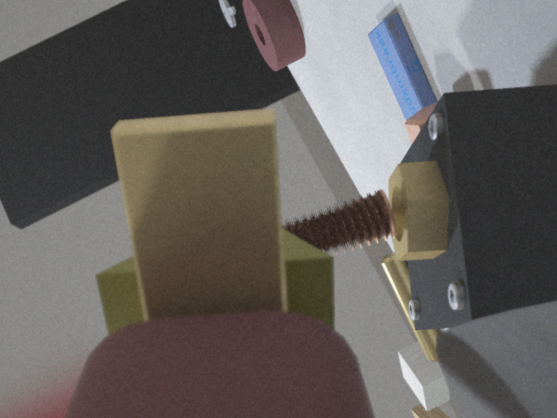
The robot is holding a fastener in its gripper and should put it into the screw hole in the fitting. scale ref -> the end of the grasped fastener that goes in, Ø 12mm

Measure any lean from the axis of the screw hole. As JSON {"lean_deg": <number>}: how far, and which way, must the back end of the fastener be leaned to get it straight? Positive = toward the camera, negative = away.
{"lean_deg": 4}
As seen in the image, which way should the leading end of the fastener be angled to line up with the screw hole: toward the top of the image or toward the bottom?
bottom
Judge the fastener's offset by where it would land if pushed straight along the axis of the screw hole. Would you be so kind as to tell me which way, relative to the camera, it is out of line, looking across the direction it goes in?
Toward the camera
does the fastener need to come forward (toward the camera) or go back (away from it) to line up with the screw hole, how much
back, 7 mm
